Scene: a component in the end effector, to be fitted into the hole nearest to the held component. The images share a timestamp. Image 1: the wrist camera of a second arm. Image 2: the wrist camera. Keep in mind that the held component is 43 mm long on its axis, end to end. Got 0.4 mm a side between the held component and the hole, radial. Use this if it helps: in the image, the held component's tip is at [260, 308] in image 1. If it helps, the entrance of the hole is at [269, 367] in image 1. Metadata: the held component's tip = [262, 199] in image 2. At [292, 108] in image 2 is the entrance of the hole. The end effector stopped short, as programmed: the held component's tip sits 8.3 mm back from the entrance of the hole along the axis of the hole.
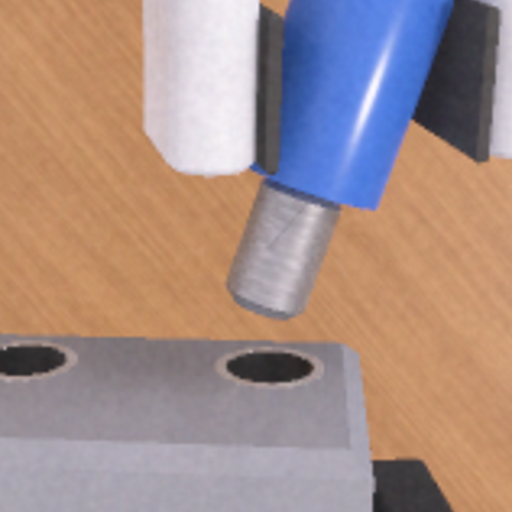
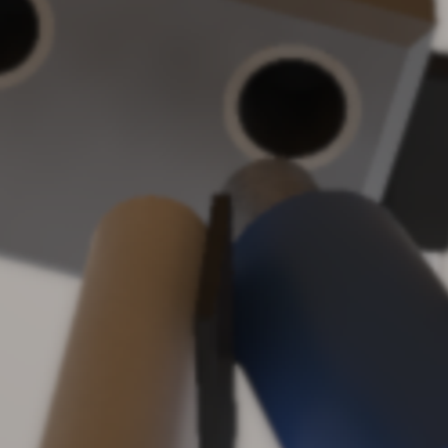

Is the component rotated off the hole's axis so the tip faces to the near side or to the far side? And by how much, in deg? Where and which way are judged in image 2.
far side, 3 degrees
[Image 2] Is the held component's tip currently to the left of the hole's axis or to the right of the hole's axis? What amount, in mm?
left, 1.7 mm
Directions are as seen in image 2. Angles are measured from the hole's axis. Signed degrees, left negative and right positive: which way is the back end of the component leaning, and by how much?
+19°
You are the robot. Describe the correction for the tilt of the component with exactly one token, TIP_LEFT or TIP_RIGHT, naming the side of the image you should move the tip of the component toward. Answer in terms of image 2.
TIP_RIGHT
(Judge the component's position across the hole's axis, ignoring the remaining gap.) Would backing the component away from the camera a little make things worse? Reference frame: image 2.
Yes
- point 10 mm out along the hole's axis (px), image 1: [270, 280]
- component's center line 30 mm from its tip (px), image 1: [359, 33]
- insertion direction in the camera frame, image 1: [0.01, 0.97, 0.26]
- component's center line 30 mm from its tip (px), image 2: [387, 401]
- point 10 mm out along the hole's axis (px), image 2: [287, 162]
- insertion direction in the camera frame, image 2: [0.00, -0.26, 0.97]
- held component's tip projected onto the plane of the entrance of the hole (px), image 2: [267, 152]
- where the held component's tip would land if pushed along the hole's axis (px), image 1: [260, 382]
